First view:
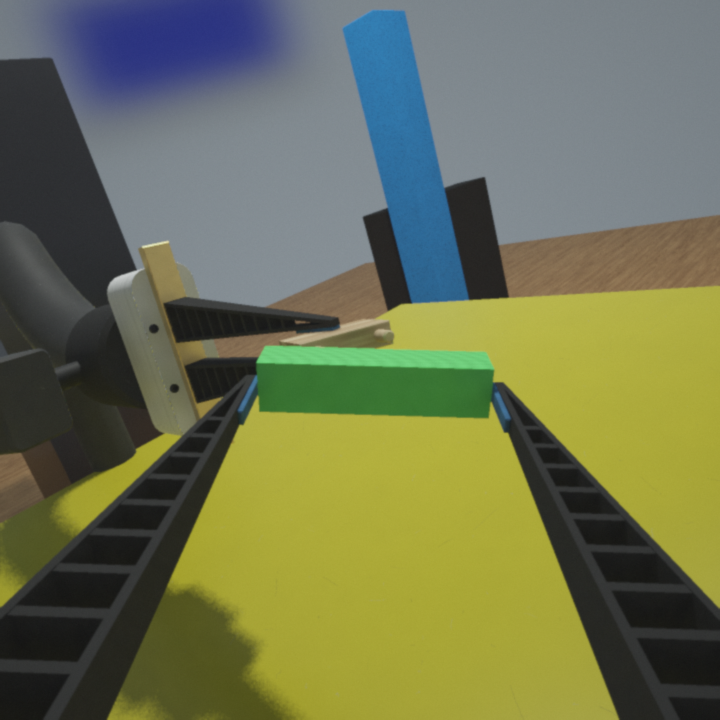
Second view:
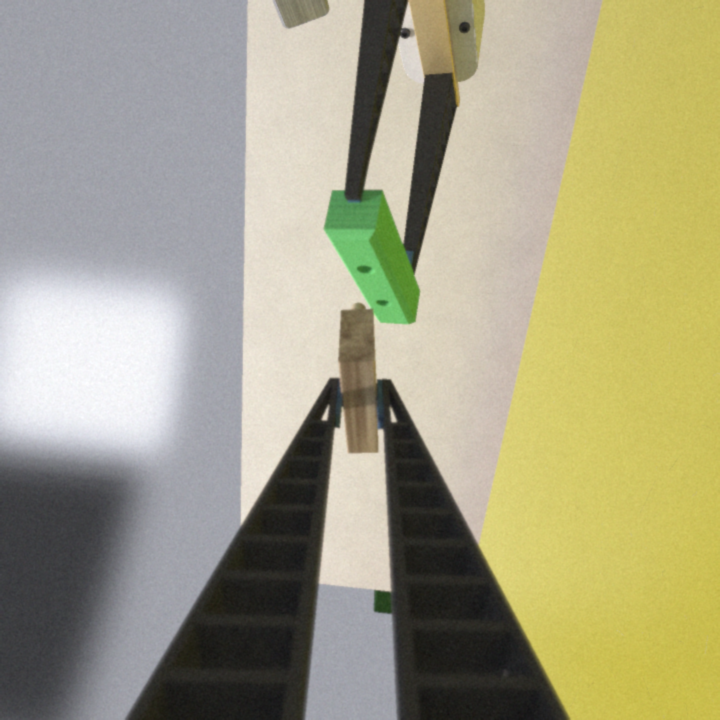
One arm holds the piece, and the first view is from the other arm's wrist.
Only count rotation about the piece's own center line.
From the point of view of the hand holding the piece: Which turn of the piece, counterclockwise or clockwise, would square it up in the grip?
clockwise

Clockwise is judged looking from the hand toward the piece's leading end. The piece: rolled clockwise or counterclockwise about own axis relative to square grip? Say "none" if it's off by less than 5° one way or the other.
none

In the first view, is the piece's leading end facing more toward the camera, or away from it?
toward
